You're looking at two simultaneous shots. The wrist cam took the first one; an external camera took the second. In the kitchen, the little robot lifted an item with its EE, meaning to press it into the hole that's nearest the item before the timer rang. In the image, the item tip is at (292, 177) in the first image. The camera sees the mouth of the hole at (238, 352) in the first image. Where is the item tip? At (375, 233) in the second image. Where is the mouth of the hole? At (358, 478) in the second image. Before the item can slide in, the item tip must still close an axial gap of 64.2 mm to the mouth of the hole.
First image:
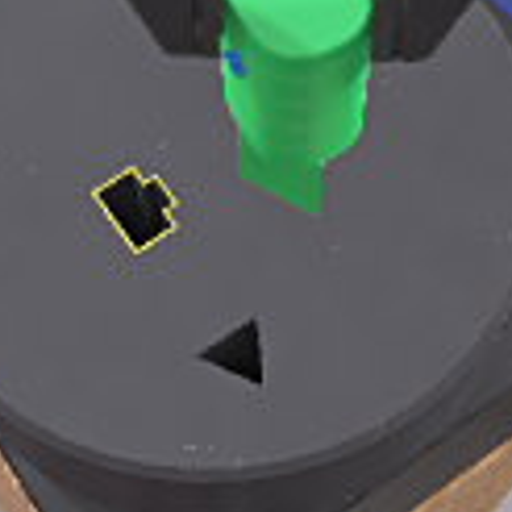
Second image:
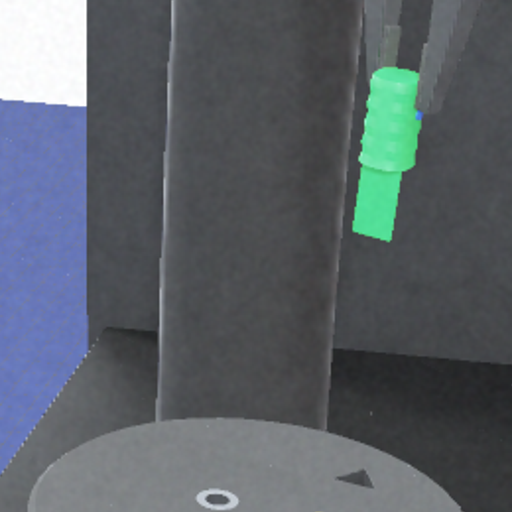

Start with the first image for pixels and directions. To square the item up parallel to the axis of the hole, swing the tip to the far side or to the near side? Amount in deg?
0°
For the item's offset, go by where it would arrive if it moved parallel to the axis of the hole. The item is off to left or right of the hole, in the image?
Right
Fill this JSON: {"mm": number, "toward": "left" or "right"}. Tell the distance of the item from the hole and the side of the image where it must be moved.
{"mm": 7.3, "toward": "left"}
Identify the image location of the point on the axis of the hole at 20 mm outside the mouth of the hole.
(235, 308)
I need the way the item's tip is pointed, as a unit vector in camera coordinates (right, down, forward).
[0.00, 0.41, 0.91]
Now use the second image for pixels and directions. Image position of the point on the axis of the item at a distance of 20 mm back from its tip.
(387, 155)
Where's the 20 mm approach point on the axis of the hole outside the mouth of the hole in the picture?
(369, 408)
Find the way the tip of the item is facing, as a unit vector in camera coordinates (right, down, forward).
[-0.17, 0.91, 0.39]
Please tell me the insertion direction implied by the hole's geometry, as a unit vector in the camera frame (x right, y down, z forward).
[-0.16, 0.91, 0.39]
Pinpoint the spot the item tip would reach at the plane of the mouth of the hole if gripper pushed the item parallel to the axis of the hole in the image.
(341, 466)
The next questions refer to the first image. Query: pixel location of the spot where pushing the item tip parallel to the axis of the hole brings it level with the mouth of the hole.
(286, 353)
